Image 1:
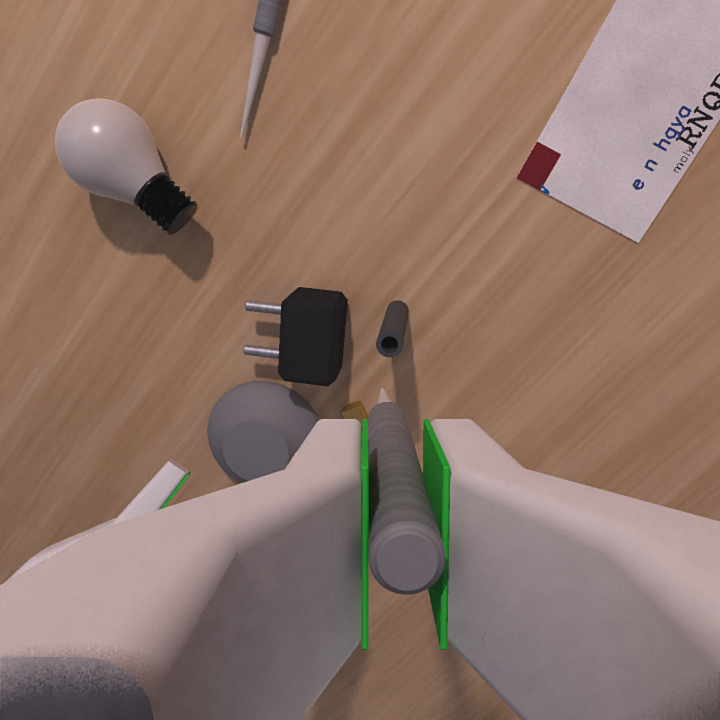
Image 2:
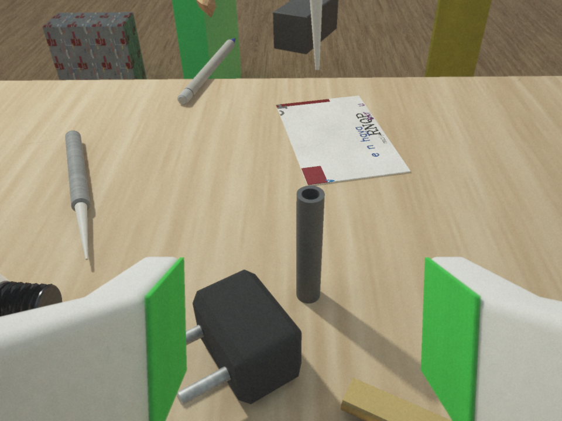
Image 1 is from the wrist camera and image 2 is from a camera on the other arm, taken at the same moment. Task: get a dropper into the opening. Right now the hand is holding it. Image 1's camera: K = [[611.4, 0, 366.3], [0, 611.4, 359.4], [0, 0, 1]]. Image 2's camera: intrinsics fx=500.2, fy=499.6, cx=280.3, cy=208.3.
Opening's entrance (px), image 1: [389, 344]
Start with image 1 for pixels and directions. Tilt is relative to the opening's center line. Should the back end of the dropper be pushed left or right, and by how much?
Left, 4°
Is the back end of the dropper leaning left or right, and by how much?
Right, 4°
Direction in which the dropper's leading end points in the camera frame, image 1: [0.00, -0.12, 0.99]
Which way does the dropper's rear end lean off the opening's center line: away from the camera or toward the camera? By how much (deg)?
Toward, 12 deg
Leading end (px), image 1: [382, 390]
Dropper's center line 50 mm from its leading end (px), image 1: [389, 434]
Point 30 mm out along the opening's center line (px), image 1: [382, 373]
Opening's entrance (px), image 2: [310, 194]
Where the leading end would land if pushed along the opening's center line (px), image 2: [313, 193]
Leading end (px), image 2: [317, 69]
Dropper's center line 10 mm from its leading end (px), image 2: [316, 31]
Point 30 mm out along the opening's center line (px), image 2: [312, 112]
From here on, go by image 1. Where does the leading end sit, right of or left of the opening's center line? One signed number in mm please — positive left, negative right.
-1.1
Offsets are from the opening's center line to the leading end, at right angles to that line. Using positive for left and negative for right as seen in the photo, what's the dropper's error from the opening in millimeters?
-1.1 mm
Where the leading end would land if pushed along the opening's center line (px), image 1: [392, 345]
